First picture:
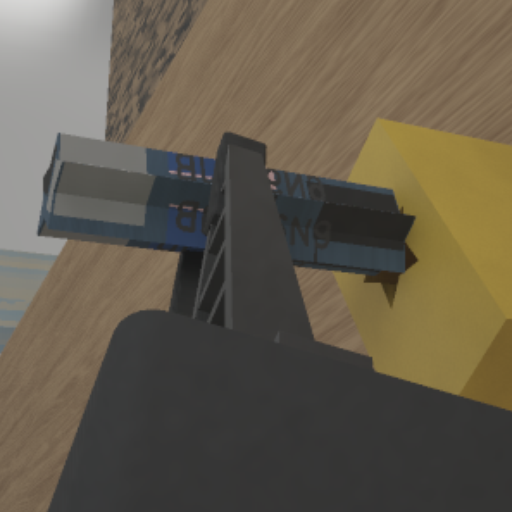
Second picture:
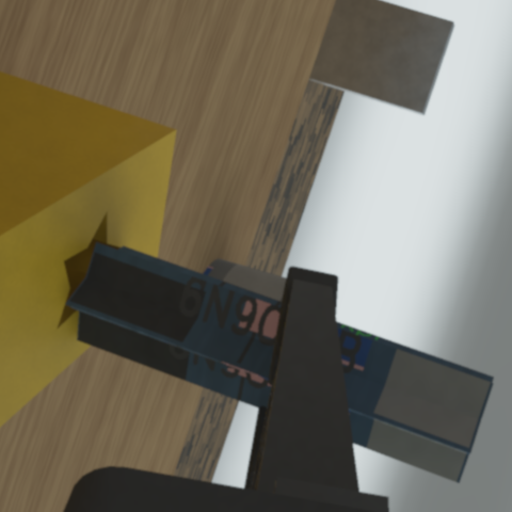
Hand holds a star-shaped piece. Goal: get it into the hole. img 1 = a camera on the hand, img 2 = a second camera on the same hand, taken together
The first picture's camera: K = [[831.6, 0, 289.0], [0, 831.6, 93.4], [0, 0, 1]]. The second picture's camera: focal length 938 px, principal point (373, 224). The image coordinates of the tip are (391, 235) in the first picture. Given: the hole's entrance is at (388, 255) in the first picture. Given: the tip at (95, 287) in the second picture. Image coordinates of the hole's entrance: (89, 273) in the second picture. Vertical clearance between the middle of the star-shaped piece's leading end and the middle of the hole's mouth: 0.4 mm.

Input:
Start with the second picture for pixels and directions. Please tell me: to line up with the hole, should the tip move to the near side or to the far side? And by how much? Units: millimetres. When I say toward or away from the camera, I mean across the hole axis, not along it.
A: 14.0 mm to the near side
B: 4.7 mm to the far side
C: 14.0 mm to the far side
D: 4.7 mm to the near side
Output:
D
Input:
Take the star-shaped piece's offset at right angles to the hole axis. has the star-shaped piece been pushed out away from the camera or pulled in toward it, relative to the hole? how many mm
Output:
pushed out away from the camera, 4.7 mm
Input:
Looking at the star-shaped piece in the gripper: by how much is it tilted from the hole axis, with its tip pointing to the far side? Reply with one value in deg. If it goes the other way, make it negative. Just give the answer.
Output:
0
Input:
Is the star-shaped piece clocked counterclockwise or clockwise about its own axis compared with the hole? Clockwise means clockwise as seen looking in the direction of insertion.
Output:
Counterclockwise
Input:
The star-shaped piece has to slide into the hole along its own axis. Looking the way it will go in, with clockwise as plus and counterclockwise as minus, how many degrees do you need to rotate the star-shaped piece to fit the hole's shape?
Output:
+27°
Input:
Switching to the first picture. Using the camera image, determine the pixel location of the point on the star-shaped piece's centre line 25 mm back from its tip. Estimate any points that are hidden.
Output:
(308, 224)
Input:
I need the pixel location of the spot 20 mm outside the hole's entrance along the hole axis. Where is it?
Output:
(323, 246)
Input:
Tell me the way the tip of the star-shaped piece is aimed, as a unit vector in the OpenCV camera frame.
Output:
[0.90, 0.19, 0.39]
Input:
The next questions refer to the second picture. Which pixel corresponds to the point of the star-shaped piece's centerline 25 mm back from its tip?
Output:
(195, 323)
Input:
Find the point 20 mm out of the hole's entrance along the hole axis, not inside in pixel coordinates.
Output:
(171, 302)
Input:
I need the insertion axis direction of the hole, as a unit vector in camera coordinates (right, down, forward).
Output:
[-0.94, -0.31, 0.15]
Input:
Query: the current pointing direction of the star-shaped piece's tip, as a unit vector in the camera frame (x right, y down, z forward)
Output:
[-0.94, -0.31, 0.15]
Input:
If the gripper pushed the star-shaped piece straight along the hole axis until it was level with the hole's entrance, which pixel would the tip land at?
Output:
(93, 286)
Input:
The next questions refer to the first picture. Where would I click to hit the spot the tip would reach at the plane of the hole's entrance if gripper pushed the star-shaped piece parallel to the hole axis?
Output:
(392, 236)
